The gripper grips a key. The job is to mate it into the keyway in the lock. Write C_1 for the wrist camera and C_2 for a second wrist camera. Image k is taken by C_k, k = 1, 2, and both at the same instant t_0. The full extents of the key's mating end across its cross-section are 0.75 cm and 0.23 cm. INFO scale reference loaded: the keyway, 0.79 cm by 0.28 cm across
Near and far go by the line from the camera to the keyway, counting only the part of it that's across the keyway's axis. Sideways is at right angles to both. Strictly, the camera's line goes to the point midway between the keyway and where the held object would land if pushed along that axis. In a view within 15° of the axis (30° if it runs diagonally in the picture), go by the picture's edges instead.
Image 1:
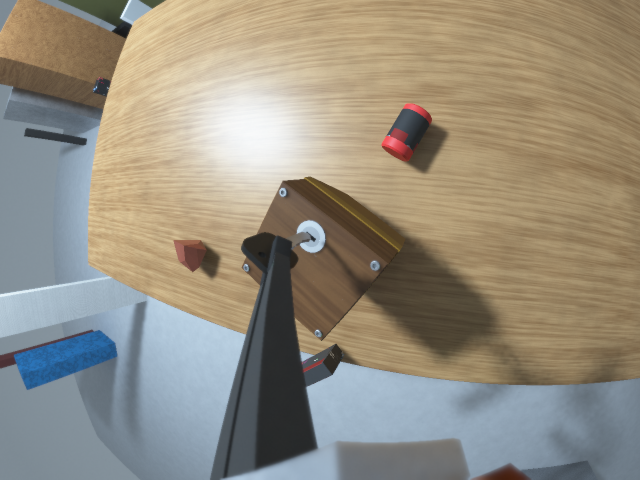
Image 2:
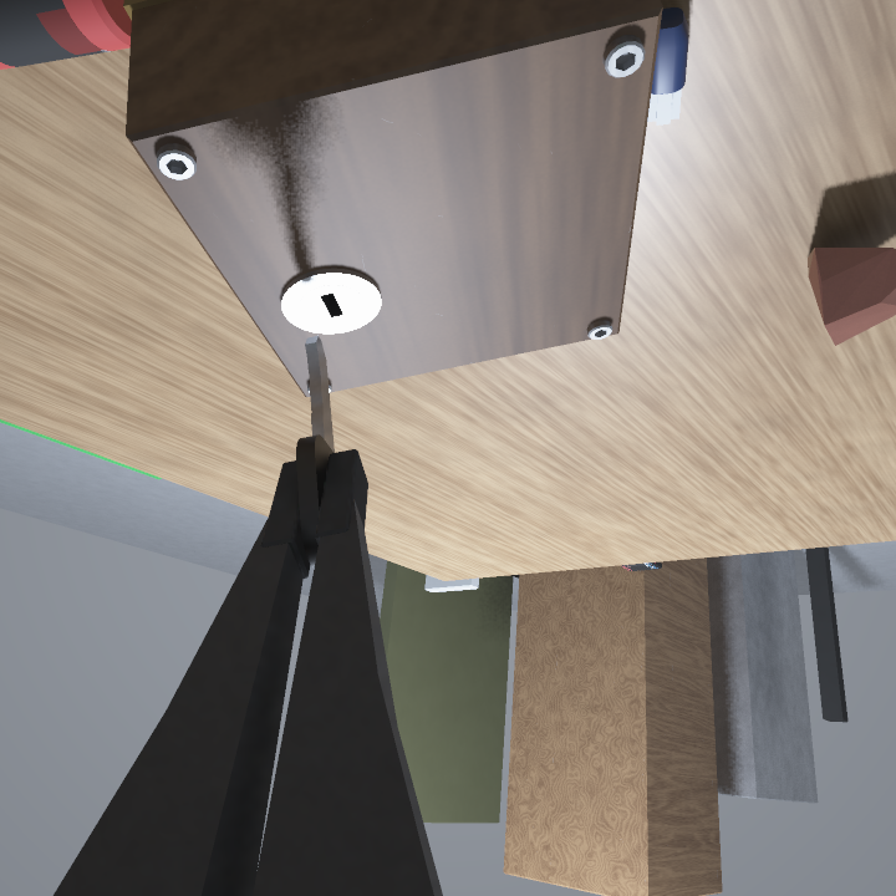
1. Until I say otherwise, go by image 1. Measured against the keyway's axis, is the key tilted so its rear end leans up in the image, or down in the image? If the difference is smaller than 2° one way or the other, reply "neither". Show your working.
Leading end at (308, 235)
30 mm back along its center line: (279, 248)
If it were straight, that would be at (279, 248)
The difference has a component of 0.0 px up in the image
At about 1.97 px/mm, that's 0.0 / 1.97 = 0.0 mm
Its rear end leans asin(0.0 / 30) = 0° that way
Answer: neither
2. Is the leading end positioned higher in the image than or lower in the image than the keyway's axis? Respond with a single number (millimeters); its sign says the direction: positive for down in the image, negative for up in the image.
-1.1
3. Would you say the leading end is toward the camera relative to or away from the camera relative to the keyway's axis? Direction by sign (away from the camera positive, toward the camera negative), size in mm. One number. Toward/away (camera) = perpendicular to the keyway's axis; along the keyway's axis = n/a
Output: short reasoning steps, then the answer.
Image 1: leading end at (308, 235), keyway at (310, 236)
Image 2: leading end at (314, 339), keyway at (332, 305)
Let g be the gap along the axis, d the offset away from image 1's camera, and s the offset downward in image 1
s ≈ -1.1 mm
In image 1 it looks 1.0 mm out along the axis: 0.53 g + 0.85 d + 0.01 s = 1.0
In image 2 it looks 6.6 mm out along the axis: 0.8 g + 0.17 d - 0.57 s = 6.6
Solving: g = 8.3 mm, d = -4.0 mm
Answer: -4.0
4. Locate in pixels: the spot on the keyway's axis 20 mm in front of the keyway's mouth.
(293, 244)
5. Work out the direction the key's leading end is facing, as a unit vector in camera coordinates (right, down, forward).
[0.45, -0.24, 0.86]
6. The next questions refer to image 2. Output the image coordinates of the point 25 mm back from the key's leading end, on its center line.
(323, 449)
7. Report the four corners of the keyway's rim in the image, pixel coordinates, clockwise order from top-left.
(320, 295), (333, 292), (343, 314), (331, 317)
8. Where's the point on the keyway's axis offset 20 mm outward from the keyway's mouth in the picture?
(340, 387)
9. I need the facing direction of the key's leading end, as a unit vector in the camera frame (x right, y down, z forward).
[-0.14, -0.90, 0.42]
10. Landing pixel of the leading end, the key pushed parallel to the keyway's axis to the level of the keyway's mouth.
(311, 306)
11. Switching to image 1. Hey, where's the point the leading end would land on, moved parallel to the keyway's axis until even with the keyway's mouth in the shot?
(314, 232)
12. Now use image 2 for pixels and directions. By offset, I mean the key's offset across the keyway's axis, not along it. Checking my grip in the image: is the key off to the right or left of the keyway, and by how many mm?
Left, 4.2 mm
